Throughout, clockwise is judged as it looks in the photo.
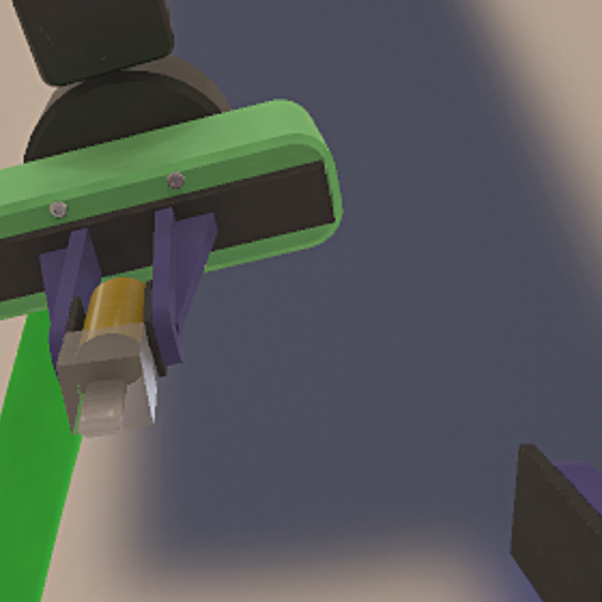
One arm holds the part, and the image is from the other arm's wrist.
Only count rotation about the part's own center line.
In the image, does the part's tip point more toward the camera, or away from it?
Toward
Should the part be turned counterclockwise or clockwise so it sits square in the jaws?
Counterclockwise
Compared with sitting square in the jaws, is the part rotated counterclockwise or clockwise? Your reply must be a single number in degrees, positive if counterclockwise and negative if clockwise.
-5
